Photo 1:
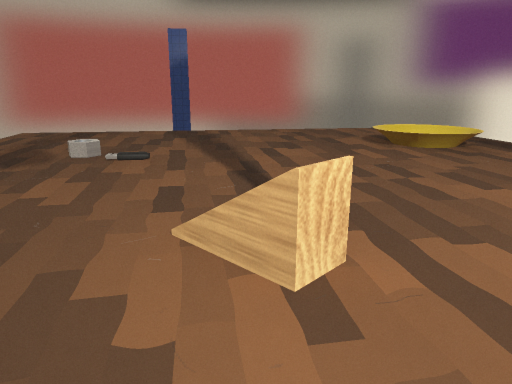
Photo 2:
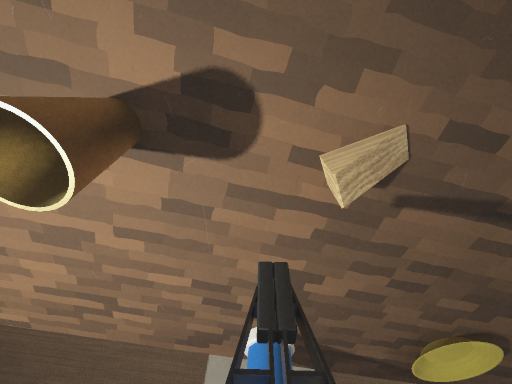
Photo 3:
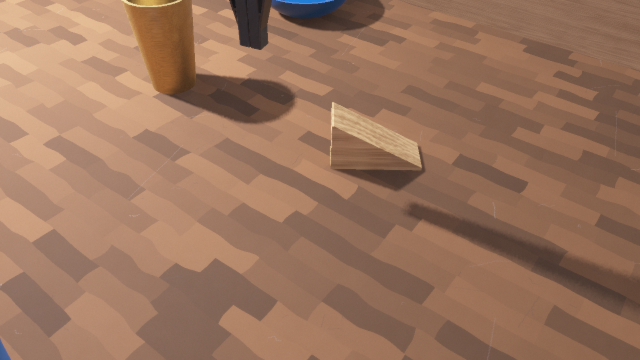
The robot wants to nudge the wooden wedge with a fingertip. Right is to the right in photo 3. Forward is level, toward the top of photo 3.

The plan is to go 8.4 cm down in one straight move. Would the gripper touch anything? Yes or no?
No
